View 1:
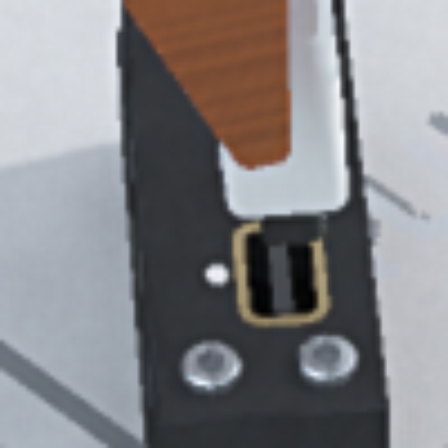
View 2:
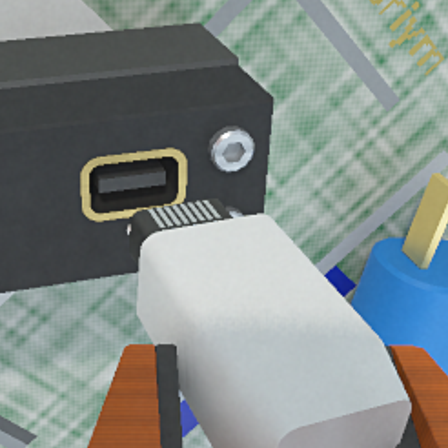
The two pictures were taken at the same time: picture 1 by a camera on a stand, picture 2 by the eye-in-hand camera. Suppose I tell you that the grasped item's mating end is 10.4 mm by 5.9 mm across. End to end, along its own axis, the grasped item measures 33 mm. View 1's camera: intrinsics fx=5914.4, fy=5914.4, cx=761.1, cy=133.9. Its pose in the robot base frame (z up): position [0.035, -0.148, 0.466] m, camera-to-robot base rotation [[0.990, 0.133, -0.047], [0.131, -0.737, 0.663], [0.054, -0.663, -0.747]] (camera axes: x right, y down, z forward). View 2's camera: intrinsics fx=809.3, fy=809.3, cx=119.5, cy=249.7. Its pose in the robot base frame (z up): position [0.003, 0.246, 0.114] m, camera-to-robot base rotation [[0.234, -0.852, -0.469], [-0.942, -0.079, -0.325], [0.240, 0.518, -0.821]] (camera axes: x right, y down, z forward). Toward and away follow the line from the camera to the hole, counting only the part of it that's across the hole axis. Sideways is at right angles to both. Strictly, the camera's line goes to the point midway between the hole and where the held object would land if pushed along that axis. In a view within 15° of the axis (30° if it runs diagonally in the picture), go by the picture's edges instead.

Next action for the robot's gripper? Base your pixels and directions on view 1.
Tilt the grasped item's rear end 4° right and 6° away from the camera, pivoting on its tip. Move the grasped item 1.1 mm left and 1.2 mm away from the camera. Then slide it straight in.
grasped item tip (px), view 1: [291, 200]
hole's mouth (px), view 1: [280, 272]
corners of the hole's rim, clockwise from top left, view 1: [242, 231], [310, 227], [319, 314], [250, 319]
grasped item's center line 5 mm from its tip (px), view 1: [287, 169]
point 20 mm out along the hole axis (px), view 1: [279, 134]
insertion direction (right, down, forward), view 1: [-0.05, 0.66, 0.75]
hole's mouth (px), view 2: [134, 185]
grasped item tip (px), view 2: [173, 225]
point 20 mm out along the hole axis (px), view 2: [185, 275]
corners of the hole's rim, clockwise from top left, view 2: [88, 166], [179, 154], [177, 203], [90, 215]
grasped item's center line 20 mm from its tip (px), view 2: [260, 346]
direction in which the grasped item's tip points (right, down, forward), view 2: [-0.34, -0.56, 0.76]
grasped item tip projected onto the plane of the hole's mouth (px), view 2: [144, 176]
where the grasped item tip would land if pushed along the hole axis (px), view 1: [291, 282]
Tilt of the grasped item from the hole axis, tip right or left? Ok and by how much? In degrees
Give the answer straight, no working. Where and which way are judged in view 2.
3° left
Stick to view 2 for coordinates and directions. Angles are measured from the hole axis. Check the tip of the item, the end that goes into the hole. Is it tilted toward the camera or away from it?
Toward the camera
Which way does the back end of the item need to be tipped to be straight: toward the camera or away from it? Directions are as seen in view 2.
The back end needs to be tipped toward the camera.
